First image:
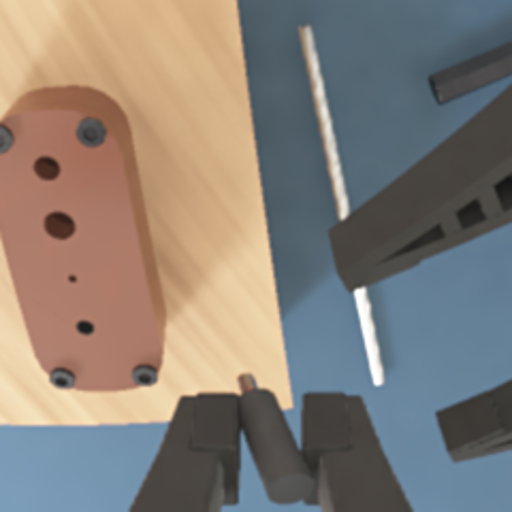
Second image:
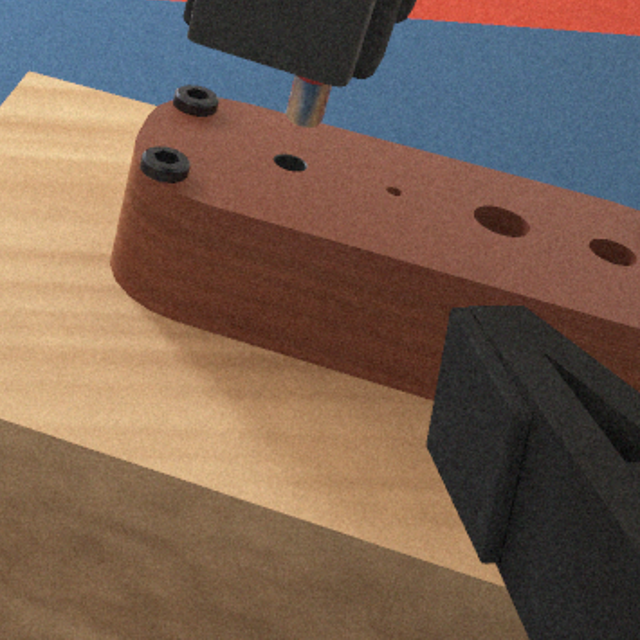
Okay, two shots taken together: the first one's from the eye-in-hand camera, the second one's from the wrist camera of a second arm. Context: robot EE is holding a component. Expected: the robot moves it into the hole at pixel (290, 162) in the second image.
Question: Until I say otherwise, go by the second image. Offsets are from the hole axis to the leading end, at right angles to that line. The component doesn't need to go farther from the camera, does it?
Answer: Yes, it does.

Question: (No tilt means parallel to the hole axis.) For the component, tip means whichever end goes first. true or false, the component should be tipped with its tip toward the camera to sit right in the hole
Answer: true

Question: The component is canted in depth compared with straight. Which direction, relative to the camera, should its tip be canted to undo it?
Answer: Toward the camera

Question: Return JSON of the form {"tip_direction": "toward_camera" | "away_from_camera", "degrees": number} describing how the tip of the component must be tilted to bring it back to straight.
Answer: {"tip_direction": "toward_camera", "degrees": 10}
